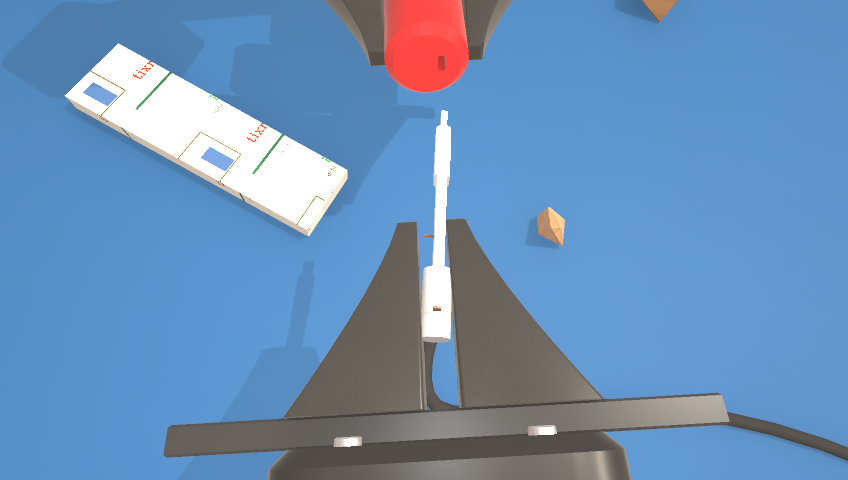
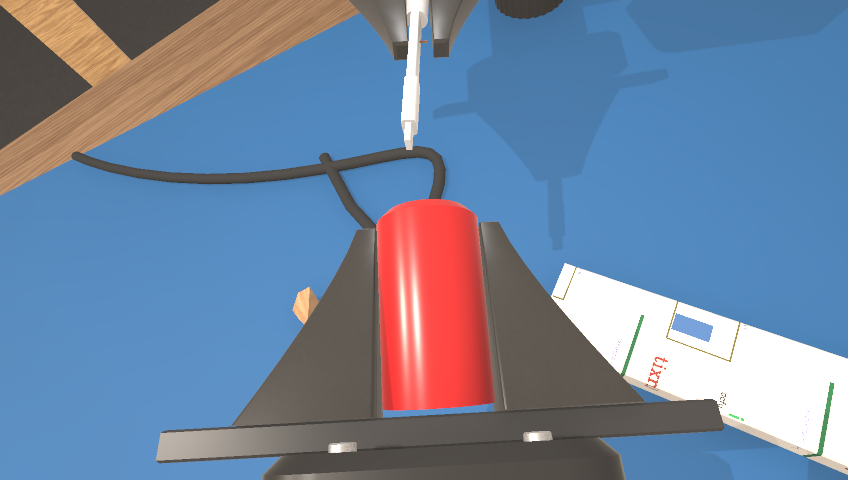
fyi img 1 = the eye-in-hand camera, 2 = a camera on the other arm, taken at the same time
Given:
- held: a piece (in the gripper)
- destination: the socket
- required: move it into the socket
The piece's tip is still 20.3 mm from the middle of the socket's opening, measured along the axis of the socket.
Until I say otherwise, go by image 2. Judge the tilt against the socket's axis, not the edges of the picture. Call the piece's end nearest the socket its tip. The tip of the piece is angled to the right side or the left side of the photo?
It is angled to the left side.
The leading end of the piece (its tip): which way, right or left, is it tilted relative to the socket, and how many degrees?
Left, 6°
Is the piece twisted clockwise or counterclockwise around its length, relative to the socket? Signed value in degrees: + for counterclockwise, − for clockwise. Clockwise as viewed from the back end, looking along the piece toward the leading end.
-4
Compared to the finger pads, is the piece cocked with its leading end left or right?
Left
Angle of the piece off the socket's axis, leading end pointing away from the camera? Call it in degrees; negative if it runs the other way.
-6
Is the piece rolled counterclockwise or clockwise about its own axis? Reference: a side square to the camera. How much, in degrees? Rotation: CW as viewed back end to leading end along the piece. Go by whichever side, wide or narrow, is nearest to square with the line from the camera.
Clockwise, 10°
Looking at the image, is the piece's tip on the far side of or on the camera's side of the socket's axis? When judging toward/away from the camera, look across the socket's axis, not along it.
Far side
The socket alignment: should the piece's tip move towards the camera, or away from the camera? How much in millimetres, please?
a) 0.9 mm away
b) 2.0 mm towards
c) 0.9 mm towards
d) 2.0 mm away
c
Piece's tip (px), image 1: (443, 116)
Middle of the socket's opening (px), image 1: (441, 63)
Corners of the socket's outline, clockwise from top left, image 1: (437, 56), (444, 55), (444, 70), (438, 70)
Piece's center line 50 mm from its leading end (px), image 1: (437, 288)
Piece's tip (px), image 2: (408, 145)
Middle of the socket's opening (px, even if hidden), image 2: (409, 215)
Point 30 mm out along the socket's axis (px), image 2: (403, 111)
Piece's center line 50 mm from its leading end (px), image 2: (417, 9)
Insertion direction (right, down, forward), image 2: [0.06, 0.96, -0.29]
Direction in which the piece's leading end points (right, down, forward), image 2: [-0.04, 0.92, -0.38]
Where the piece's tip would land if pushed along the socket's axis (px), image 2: (412, 216)
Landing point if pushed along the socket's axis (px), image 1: (439, 66)
